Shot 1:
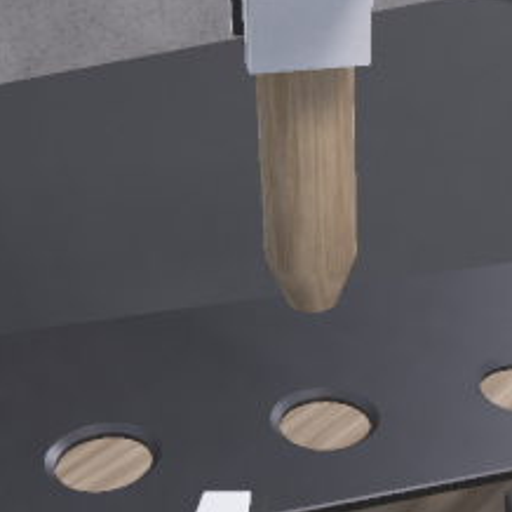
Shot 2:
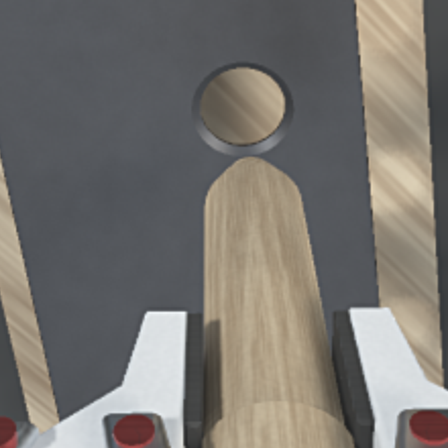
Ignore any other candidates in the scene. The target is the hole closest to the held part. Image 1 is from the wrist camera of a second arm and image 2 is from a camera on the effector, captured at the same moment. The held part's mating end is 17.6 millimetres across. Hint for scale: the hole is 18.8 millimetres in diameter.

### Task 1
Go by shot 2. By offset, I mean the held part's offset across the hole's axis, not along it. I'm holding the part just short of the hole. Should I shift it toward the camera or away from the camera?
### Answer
I should shift it toward the camera.

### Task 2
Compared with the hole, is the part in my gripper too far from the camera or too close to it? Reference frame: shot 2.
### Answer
It's too far from the camera.

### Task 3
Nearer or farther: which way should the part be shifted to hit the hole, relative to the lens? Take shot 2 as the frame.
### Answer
Nearer
